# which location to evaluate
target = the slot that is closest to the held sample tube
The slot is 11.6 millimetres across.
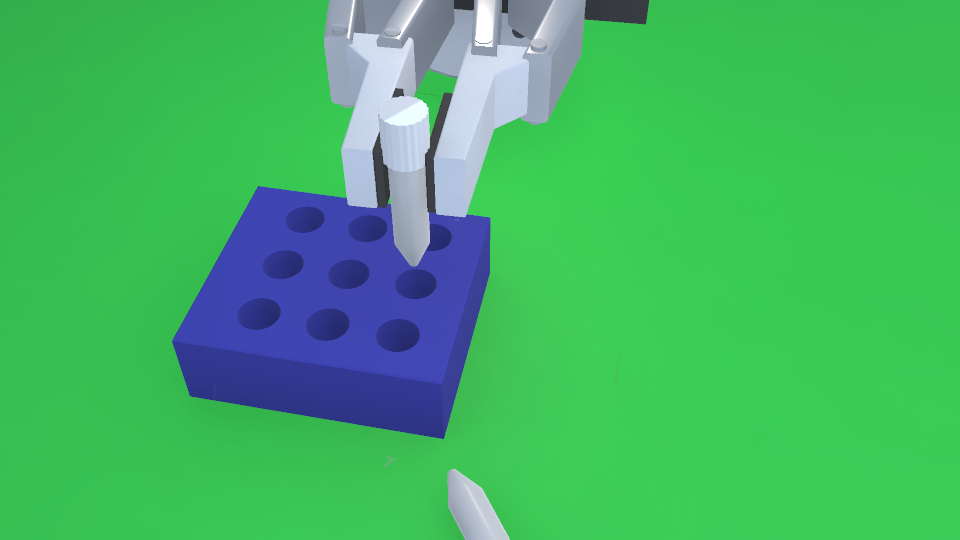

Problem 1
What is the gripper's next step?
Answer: It's lined up and straight, so push it straight in.

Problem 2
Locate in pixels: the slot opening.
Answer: (415, 283)

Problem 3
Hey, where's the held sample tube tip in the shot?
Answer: (413, 263)

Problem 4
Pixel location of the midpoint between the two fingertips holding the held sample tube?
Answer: (404, 183)

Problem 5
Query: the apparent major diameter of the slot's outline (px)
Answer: 42

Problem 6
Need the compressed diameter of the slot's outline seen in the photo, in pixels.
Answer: 30

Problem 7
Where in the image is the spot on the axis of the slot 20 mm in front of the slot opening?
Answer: (412, 230)

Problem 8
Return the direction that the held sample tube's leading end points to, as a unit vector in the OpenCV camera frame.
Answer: [0.00, 0.71, 0.70]

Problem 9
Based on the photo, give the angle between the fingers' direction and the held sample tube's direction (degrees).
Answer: 90

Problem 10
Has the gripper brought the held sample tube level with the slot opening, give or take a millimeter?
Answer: No

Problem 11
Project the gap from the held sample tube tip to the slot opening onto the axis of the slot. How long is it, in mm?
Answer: 7.9 mm

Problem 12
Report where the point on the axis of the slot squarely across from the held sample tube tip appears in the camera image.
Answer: (414, 263)

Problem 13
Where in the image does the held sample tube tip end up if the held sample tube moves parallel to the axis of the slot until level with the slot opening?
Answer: (415, 283)
